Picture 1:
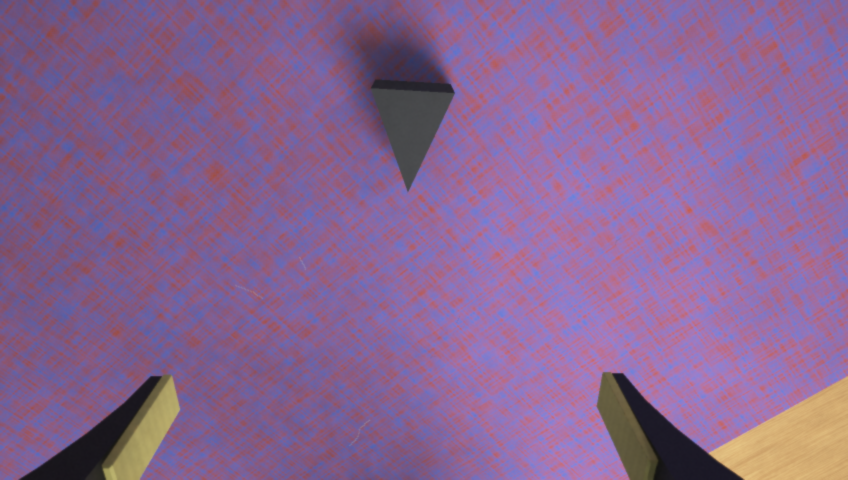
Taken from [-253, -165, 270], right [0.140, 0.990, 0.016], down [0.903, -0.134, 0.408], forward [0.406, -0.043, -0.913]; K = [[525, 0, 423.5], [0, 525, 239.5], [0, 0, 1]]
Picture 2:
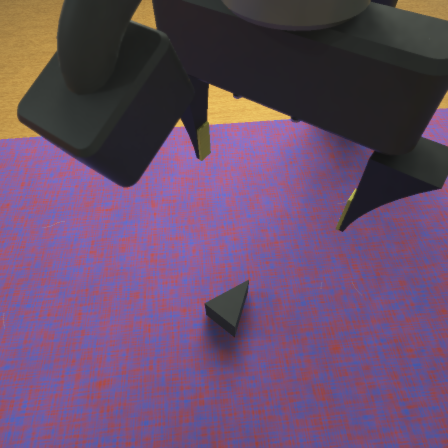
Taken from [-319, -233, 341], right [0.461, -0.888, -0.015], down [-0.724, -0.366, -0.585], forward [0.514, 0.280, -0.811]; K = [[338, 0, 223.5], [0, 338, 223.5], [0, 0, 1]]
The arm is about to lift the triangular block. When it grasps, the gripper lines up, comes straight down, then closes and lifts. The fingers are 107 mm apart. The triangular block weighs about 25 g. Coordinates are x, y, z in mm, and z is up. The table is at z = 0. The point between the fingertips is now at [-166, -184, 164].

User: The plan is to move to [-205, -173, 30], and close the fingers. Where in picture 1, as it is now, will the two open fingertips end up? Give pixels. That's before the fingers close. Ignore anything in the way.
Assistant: [294, 122] and [528, 122]

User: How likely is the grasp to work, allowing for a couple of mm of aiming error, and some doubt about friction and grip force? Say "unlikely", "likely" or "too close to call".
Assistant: too close to call

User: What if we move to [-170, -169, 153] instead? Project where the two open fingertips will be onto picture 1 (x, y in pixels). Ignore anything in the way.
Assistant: [243, 343] and [640, 341]
